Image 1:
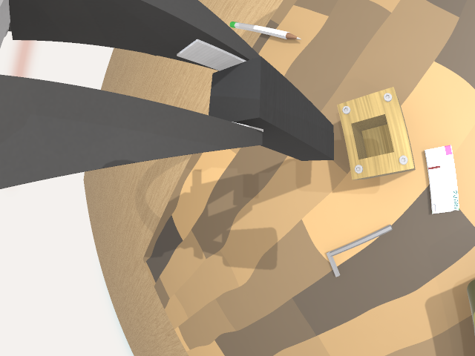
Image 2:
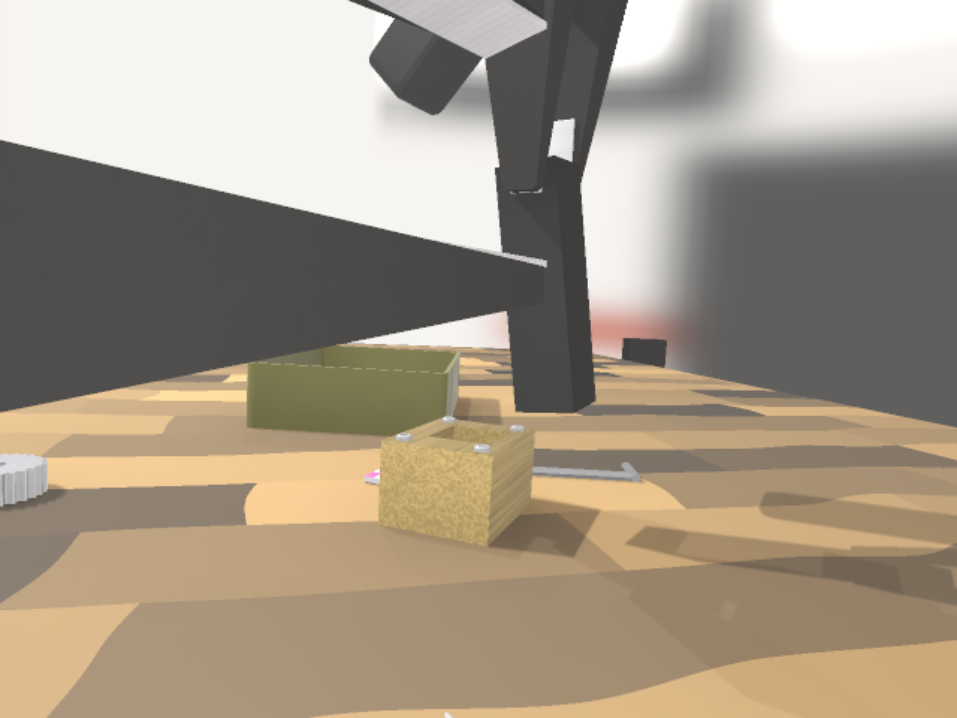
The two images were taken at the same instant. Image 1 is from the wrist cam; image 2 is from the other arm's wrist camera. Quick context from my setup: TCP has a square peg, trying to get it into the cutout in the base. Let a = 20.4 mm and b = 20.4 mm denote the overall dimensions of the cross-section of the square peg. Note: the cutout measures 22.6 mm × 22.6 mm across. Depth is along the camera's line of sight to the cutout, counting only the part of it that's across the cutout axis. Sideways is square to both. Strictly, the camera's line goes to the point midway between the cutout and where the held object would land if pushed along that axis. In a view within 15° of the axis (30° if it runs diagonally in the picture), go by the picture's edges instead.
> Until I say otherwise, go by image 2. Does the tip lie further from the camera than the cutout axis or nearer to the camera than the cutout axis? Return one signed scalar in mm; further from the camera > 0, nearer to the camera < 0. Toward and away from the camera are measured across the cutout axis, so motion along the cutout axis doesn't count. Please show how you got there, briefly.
Image 2: tip at (556, 406), cutout at (470, 434)
Image 1: tip at (317, 143), cutout at (372, 137)
Let g be the gap along the axis, d the offset away from image 2's camera, and s the offset to the right in image 2
s ≈ 28.8 mm
In image 2 it looks 10.7 mm out along the axis: 0.98 g + 0.21 d - 0.01 s = 10.7
In image 1 it looks 24.3 mm out along the axis: 0.26 g - 0.88 d + 0.39 s = 24.3
Solving: g = 13.5 mm, d = -10.9 mm
Final answer: -10.9

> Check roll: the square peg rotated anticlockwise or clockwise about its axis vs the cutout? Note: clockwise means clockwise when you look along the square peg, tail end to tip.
clockwise

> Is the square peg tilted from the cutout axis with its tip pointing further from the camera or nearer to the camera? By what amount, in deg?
further, 1°

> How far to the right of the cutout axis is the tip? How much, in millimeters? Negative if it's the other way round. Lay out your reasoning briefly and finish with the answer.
Tip at (556, 406), cutout at (470, 434)
Gap along the axis ≈ 13.7 mm
Pushed straight in, it lands at (553, 446)
Its miss has a component of 83.4 px to the right
Scale that way ≈ 2.89 px/mm
Offset = 83.4 / 2.89 = 28.9 mm
Final answer: 28.9

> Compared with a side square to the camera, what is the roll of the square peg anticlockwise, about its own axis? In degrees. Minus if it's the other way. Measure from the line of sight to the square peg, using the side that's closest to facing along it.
-24
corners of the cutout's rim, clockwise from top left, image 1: (351, 123), (385, 114), (394, 152), (358, 159)
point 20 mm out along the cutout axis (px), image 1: (364, 131)
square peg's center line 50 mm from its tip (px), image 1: (277, 117)
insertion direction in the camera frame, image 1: [0.71, 0.00, 0.71]
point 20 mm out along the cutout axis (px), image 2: (473, 378)
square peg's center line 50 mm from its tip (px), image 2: (544, 255)
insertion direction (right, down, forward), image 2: [-0.05, 0.99, 0.09]
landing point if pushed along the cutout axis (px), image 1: (326, 146)
